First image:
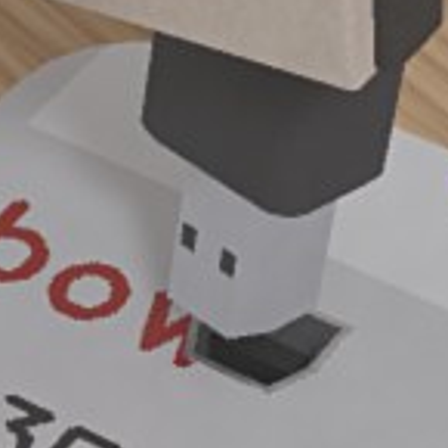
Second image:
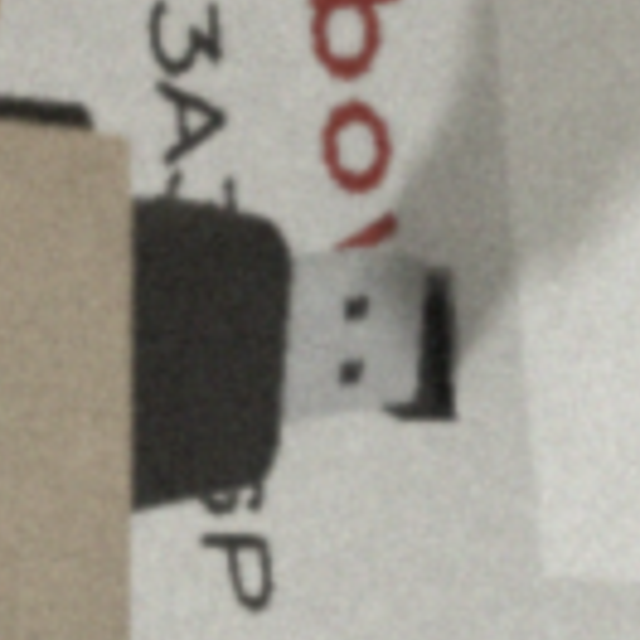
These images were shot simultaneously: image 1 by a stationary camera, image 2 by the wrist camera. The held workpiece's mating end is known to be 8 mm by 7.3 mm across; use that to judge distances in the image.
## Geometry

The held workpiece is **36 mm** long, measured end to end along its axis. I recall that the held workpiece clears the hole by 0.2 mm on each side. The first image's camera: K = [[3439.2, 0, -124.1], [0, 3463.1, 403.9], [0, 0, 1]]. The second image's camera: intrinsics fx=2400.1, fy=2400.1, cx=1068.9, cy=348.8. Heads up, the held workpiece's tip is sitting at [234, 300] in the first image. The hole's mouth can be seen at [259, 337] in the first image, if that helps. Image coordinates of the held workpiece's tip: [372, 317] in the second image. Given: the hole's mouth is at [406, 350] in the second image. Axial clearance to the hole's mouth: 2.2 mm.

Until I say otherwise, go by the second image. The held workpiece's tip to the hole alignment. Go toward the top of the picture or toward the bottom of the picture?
down
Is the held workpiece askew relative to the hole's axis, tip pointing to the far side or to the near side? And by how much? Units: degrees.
far side, 8.1°
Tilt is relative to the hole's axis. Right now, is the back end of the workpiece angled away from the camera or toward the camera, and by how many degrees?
Toward the camera, 8.1 degrees
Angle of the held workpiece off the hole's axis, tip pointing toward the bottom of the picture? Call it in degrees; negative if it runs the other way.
-1.0
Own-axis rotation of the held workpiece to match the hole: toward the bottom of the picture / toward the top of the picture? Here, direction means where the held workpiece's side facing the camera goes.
up
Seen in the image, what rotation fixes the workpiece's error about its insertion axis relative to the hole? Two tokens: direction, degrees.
anticlockwise 13.0
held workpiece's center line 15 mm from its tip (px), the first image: [267, 111]
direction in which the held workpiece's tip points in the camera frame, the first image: [-0.08, 0.78, 0.62]
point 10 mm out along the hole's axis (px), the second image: [262, 369]
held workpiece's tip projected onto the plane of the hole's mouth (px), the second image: [402, 314]
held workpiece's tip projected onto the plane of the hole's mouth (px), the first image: [232, 325]
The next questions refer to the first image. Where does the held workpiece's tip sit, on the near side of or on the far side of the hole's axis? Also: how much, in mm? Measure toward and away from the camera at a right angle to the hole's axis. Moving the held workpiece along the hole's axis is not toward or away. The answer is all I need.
far side, 1.0 mm
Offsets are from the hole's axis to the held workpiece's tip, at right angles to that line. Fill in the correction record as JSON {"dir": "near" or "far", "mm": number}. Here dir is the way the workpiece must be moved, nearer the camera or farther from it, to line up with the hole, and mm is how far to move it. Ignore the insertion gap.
{"dir": "near", "mm": 1.0}
